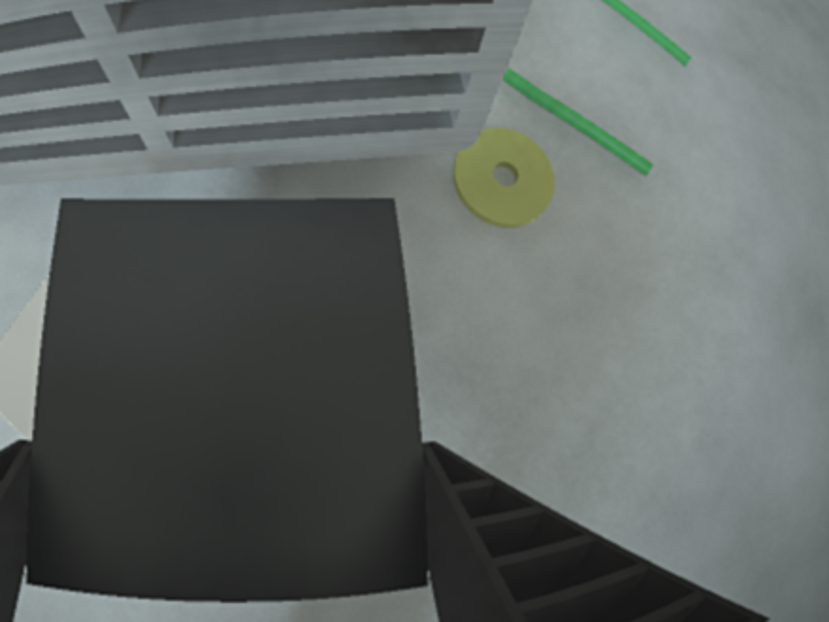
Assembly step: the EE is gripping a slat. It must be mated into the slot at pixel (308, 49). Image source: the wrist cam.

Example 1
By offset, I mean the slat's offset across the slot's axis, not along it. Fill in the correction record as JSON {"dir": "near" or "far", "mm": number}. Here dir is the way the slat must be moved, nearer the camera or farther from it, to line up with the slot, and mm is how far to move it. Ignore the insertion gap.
{"dir": "near", "mm": 20.6}
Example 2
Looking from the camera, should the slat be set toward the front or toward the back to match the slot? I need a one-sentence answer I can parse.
It should be set toward the front.
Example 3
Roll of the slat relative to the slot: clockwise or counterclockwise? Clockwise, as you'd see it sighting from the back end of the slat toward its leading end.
Clockwise
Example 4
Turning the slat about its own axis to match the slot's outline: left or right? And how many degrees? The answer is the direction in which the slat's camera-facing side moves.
Left, 8.7°
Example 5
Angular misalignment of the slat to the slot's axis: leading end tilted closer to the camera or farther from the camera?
Farther
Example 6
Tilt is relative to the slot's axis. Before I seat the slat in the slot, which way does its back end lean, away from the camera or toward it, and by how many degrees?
Toward the camera, by 2.8 degrees.
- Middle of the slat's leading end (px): [227, 205]
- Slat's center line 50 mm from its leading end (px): [226, 458]
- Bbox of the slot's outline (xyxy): [127, 26, 486, 78]
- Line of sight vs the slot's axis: 49.6°
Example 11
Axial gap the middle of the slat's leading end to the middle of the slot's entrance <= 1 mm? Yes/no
No
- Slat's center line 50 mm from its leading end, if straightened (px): [225, 457]
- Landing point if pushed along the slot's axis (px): [227, 112]
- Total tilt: 2.8°
